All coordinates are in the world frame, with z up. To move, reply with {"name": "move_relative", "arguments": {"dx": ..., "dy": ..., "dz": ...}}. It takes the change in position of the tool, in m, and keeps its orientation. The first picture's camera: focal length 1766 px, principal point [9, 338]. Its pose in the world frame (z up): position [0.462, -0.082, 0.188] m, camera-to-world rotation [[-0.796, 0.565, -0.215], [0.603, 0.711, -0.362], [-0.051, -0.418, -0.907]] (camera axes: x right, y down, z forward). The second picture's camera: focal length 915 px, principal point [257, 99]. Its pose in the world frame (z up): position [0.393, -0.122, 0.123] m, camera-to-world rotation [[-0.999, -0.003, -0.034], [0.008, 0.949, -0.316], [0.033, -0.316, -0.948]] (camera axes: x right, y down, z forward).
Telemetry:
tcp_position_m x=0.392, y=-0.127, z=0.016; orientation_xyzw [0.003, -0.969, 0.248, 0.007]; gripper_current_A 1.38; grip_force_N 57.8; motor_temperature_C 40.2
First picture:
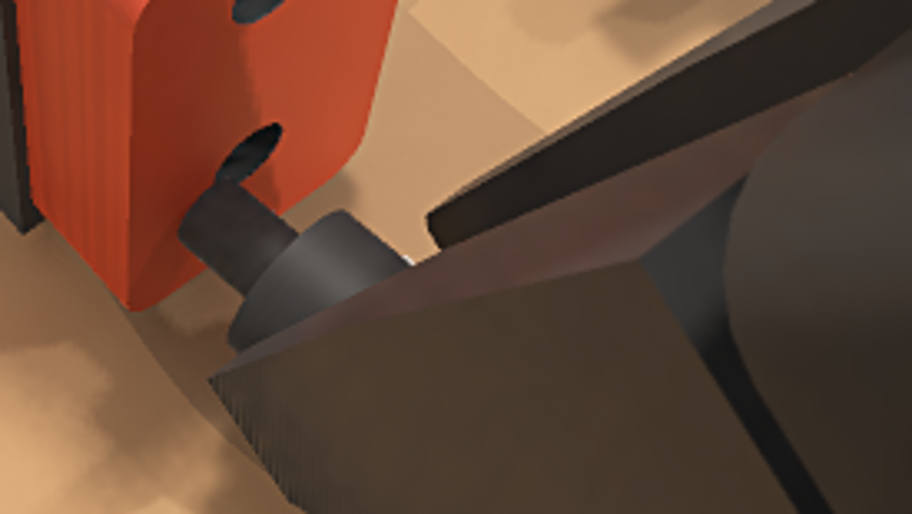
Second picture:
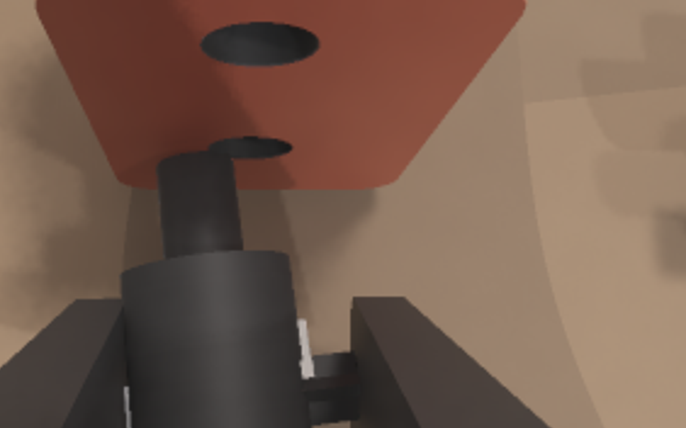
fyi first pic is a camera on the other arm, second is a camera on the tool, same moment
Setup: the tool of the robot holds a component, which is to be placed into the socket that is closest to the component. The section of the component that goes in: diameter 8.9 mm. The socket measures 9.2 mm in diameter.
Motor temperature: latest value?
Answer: 40.2 C
